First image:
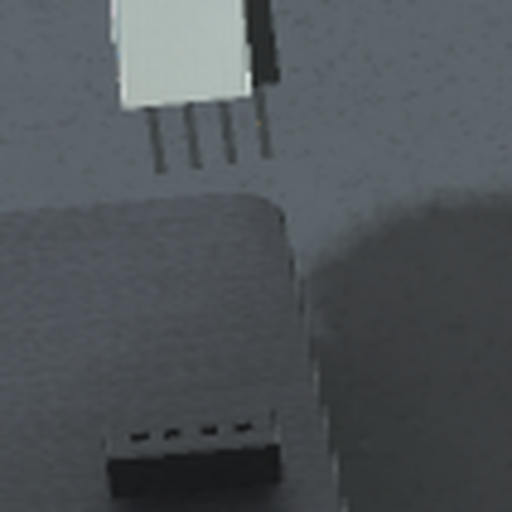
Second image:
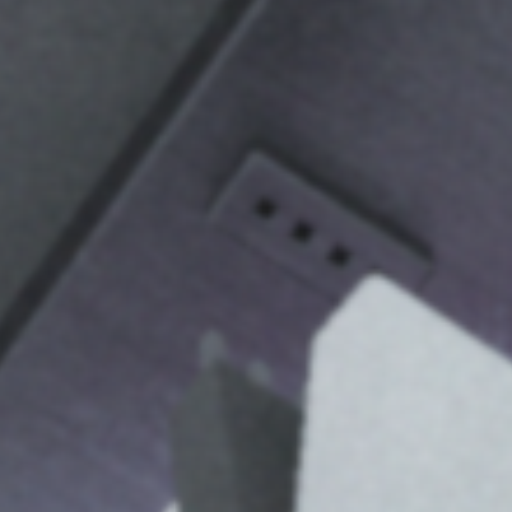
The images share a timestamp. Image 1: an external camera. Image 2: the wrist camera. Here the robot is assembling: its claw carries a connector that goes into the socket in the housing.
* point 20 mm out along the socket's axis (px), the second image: (328, 351)
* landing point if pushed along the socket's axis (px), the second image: (279, 219)
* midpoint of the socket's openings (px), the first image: (191, 431)
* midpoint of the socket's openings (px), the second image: (321, 246)
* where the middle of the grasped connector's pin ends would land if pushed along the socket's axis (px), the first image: (230, 427)
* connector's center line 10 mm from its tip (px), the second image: (297, 455)
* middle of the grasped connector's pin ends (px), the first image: (214, 163)
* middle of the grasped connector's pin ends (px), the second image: (280, 384)
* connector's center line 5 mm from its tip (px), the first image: (207, 119)
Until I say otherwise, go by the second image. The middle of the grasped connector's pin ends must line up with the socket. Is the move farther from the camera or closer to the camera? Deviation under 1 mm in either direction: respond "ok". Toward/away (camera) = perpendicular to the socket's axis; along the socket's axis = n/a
farther
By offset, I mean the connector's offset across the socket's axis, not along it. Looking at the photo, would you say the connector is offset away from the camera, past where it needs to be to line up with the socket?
No
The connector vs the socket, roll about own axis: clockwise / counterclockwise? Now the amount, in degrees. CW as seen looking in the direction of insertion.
clockwise, 2°
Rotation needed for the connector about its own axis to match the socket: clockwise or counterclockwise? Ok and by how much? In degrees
counterclockwise, 2°
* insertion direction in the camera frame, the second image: [-0.07, -0.18, 0.98]
